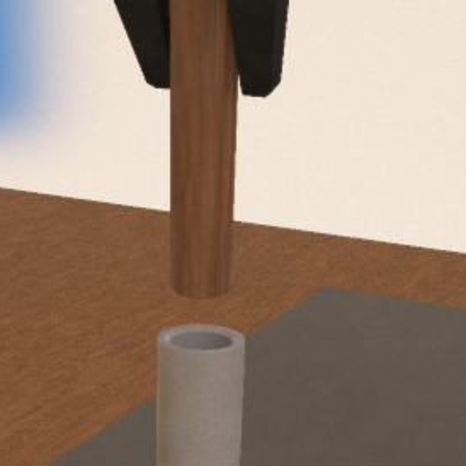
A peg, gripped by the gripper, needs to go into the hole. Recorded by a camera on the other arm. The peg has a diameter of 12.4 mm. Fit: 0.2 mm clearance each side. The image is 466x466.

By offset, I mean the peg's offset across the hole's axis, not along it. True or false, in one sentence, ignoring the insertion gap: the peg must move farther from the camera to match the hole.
False, it must not move farther from the camera.
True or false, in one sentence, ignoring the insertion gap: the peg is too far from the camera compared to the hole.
True, it is too far from the camera.
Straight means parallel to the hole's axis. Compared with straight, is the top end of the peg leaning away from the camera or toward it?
Toward
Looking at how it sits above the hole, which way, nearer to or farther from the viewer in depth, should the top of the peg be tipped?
Away from the viewer
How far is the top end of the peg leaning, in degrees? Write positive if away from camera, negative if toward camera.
-12°
